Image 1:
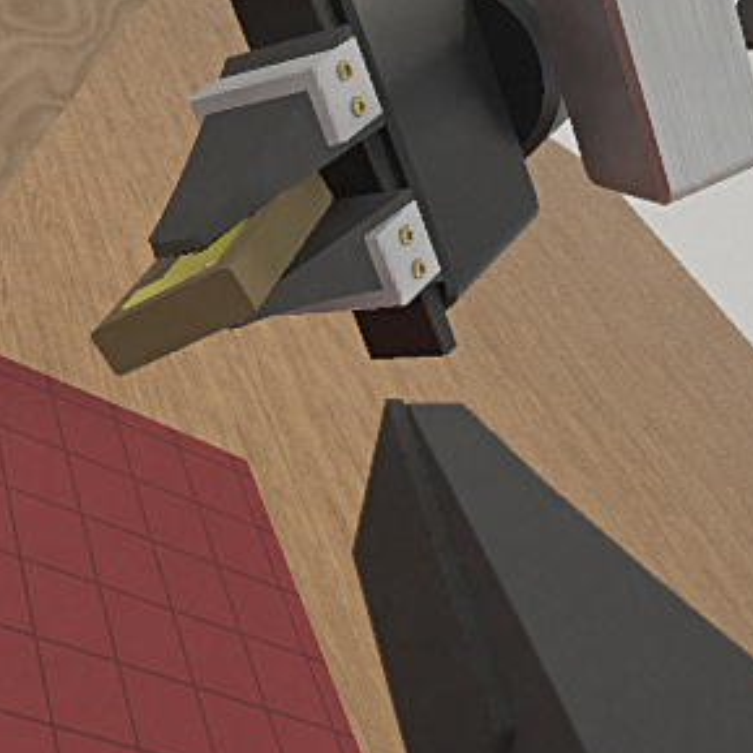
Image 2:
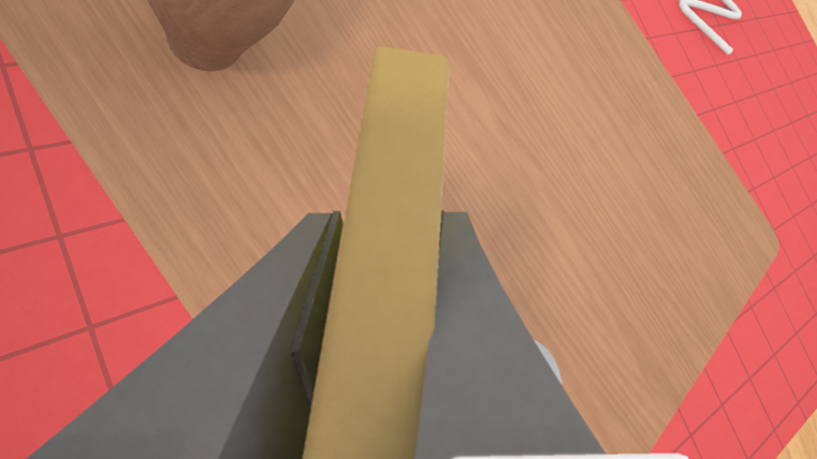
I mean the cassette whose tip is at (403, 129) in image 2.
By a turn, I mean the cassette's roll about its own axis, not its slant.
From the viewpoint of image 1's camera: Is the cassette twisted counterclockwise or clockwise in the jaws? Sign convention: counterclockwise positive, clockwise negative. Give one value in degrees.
11
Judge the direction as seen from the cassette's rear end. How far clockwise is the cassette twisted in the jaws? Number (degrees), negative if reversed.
11
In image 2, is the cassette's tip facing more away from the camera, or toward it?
Away
